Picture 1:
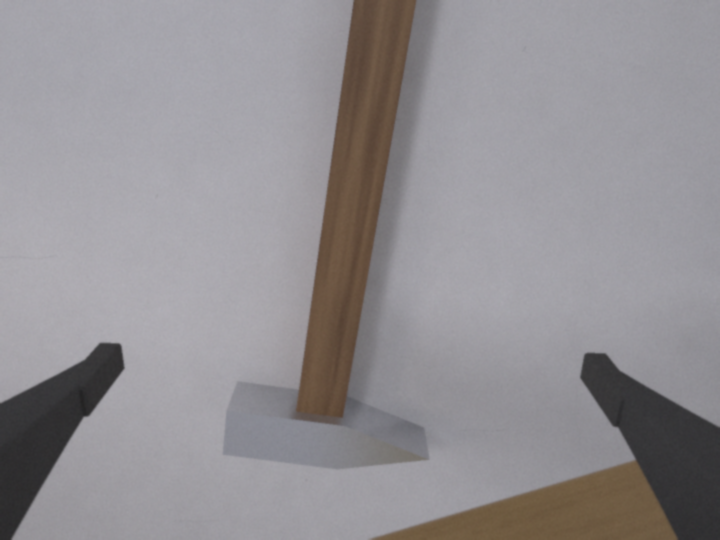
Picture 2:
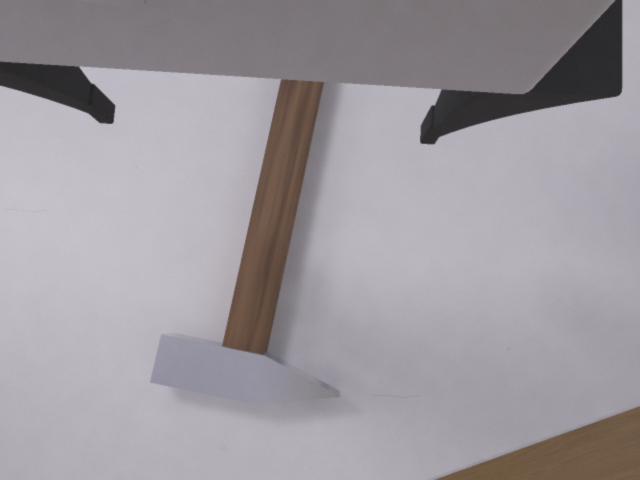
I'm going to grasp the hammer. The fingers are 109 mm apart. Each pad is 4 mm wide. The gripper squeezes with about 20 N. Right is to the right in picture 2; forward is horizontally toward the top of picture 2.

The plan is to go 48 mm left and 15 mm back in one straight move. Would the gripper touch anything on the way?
No
